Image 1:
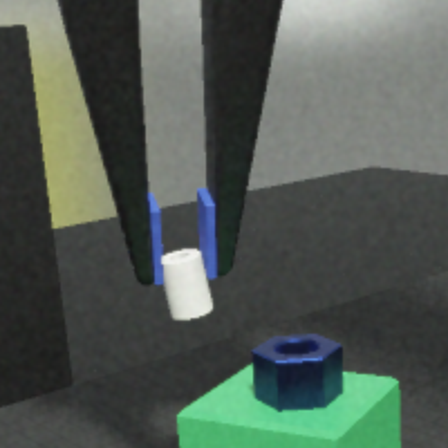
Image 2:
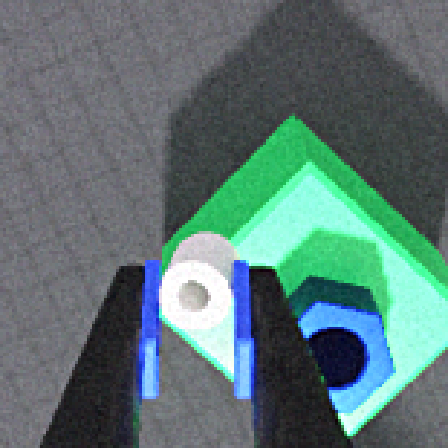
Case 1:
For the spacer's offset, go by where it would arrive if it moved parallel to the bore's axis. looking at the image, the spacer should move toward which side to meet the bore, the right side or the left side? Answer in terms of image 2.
the right side

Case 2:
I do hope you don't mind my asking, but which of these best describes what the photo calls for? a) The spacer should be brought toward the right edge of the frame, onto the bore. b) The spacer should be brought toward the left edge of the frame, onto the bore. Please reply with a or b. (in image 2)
a

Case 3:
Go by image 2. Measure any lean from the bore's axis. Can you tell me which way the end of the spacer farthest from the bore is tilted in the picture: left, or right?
Left

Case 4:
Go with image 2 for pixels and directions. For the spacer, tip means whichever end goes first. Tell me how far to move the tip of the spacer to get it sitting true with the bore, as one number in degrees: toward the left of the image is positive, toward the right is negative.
8°

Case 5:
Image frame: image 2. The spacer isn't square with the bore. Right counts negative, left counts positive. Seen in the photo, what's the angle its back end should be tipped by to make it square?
-8°

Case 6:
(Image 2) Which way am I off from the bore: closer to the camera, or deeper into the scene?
Closer to the camera.
